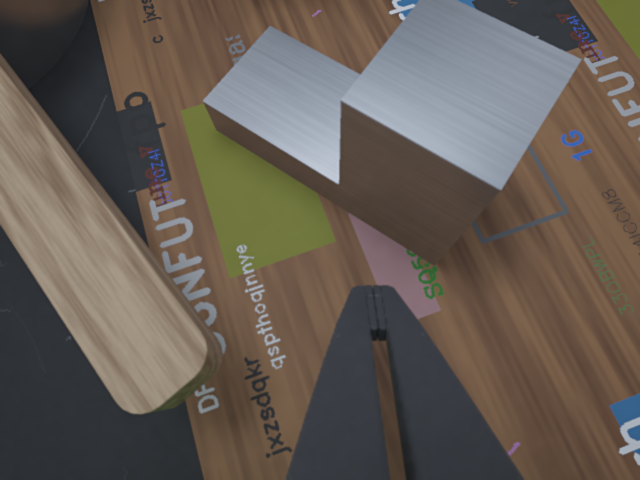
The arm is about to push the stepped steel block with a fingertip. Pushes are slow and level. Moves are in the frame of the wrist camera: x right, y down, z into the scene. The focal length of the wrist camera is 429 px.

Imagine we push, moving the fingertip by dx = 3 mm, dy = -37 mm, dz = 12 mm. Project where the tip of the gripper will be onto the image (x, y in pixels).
(377, 154)

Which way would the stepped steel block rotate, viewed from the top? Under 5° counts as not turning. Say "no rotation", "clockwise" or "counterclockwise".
no rotation
